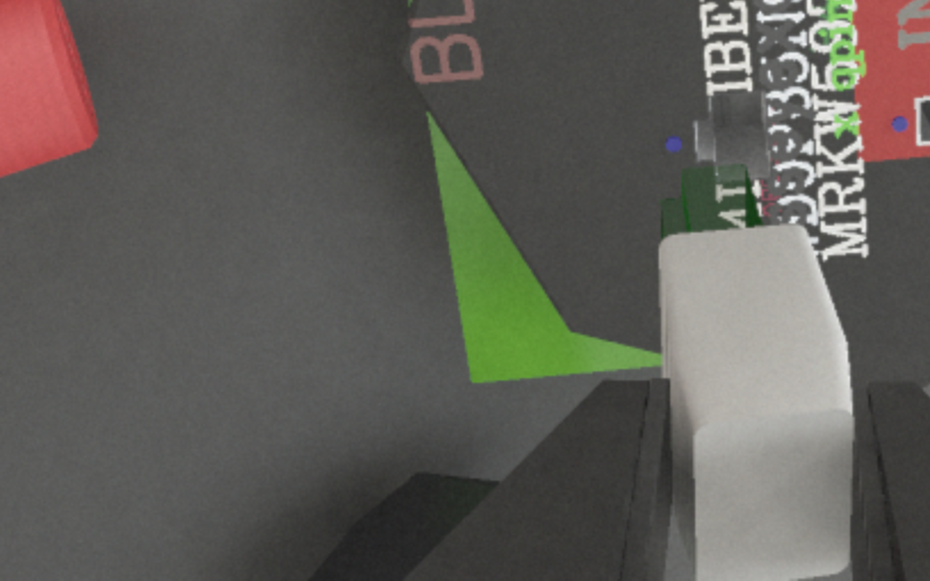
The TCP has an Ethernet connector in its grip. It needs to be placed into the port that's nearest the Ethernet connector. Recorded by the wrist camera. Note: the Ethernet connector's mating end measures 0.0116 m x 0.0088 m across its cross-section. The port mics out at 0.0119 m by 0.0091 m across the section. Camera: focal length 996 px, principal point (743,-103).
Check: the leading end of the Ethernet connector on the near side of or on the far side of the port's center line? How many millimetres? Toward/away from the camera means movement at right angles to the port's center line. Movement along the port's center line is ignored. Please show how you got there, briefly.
Leading end at (713,214), port at (740,137)
Gap along the axis ≈ 22.9 mm
Pushed straight in, it lands at (710,115)
Its miss has a component of 24.2 px to the near side
Scale that way ≈ 7.22 px/mm
Offset = 24.2 / 7.22 = 3.4 mm
Answer: 3.4 mm to the near side
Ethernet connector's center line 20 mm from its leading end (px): (741,347)
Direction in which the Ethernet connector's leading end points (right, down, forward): [-0.15, -0.26, 0.95]
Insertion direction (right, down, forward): [-0.05, -0.24, 0.97]
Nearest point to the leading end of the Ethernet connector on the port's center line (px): (749,240)
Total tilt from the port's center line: 6 degrees
